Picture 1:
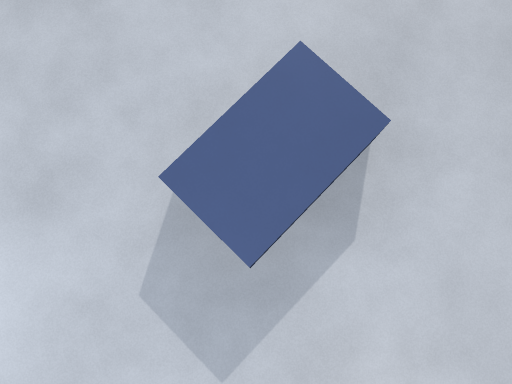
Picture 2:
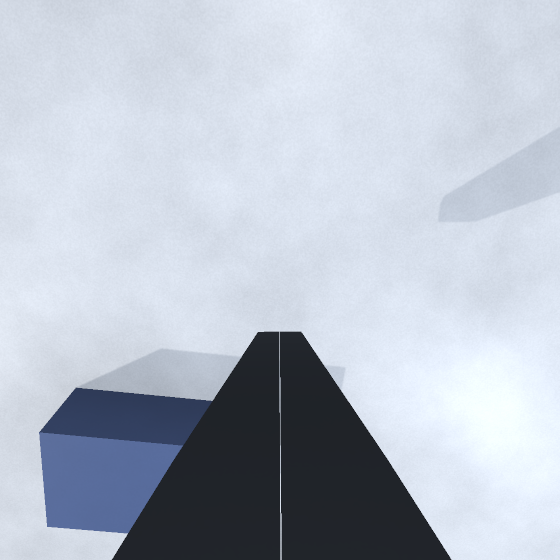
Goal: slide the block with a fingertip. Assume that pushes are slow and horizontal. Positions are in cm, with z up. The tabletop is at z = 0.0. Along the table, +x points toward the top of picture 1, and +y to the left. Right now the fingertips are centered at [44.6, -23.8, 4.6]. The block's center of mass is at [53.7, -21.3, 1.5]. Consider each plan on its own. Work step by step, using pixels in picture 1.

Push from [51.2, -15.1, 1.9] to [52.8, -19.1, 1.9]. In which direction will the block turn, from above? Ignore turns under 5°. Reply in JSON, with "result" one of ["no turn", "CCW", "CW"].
Center of mass: [274, 158]
Path: [120, 217] to [220, 179]
Looking along the push, its line passes 0.1 cm right of the center of mass.
That leaves almost no lever to turn it.
Answer: {"result": "no turn"}

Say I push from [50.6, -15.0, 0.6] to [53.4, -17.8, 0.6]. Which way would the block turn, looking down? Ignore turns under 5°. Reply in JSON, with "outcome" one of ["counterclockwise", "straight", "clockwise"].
Center of mass: [274, 158]
Path: [128, 234] to [193, 170]
Looking along the push, its line passes 2.3 cm left of the center of mass.
Pushing on the left turns it clockwise.
Answer: {"outcome": "clockwise"}
